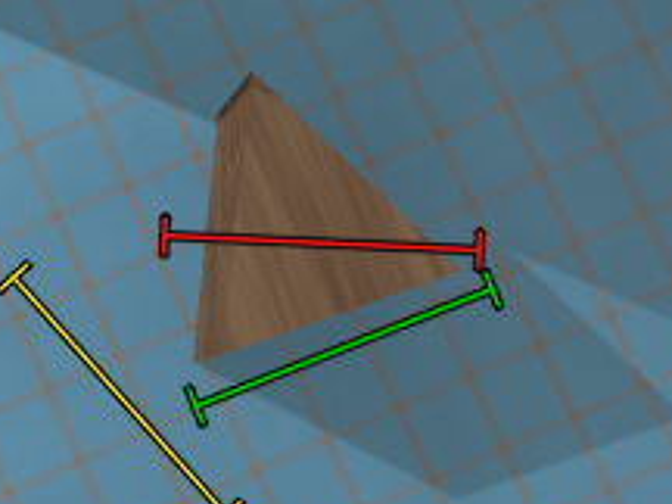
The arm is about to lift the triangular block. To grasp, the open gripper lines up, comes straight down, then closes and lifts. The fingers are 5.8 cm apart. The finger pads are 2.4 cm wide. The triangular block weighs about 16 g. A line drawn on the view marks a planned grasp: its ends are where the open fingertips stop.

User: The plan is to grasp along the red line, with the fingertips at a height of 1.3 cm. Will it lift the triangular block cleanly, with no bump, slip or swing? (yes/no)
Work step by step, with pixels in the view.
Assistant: Open fingertips: (164, 235) and (479, 250)
Way in: clear.
The fingers overlap it by 1.4 cm from their tips.
Width at the pads: 3.9 cm
Once gripped, the pads press on it head-on.
Weight: about 16 g
Center of mass: (290, 243), 0.4 cm horizontally from the middle of where it's gripped
The pads can hold that.
Answer: yes
